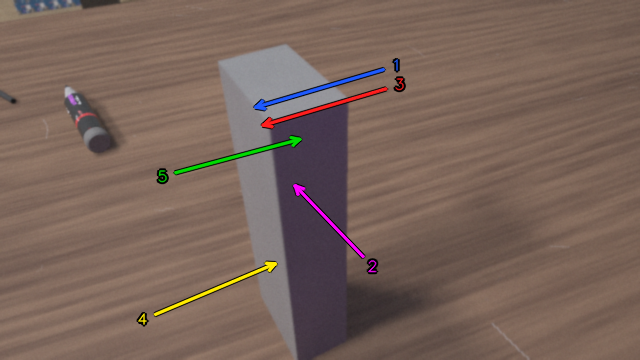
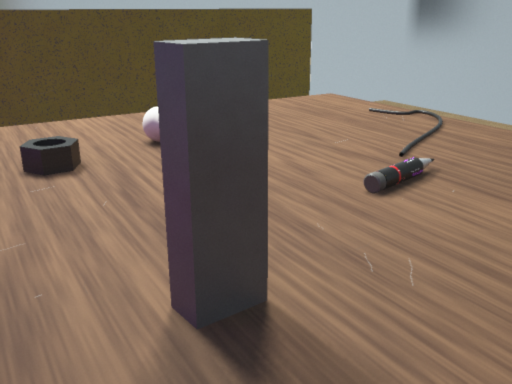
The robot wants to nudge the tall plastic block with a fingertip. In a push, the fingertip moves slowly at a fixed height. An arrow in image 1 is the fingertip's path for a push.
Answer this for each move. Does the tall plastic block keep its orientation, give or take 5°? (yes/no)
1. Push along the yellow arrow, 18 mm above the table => no
